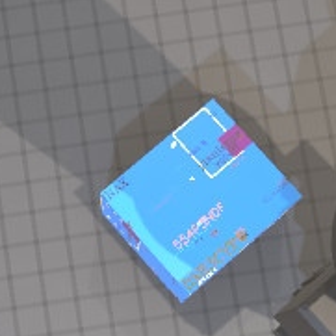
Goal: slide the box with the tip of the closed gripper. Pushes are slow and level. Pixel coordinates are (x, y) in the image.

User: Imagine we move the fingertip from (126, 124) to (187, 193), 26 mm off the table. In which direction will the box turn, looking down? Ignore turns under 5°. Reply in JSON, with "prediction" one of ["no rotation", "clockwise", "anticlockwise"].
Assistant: {"prediction": "no rotation"}
